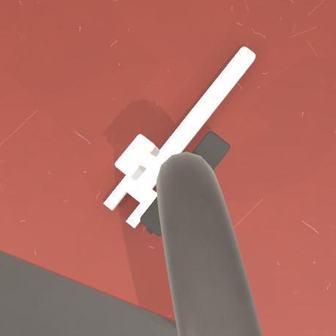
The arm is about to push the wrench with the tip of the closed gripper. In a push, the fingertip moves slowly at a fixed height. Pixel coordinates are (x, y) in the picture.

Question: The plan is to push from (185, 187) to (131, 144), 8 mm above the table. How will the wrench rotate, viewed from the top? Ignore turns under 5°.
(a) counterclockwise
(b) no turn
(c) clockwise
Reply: c
